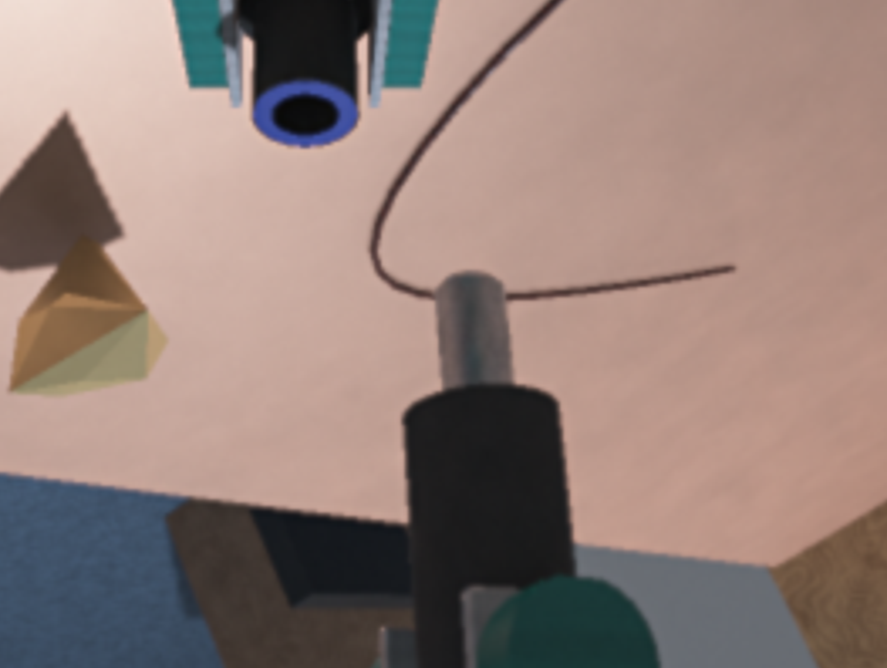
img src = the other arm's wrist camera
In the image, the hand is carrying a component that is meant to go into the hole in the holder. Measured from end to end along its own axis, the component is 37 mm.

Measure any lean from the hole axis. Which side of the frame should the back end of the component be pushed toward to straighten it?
Left

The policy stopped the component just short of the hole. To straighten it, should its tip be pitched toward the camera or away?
Its tip should be pitched away from the camera.

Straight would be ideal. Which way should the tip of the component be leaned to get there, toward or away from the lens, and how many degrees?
Away from the lens, 3°

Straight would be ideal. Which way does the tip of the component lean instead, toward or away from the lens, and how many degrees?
Toward the lens, 3°

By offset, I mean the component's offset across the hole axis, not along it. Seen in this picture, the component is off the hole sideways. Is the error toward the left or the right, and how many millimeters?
Toward the right, 12.8 mm

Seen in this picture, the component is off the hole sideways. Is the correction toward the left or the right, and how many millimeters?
Toward the left, 12.8 mm

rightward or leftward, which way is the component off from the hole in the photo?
rightward

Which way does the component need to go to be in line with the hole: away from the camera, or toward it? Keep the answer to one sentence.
It needs to go away from the camera.
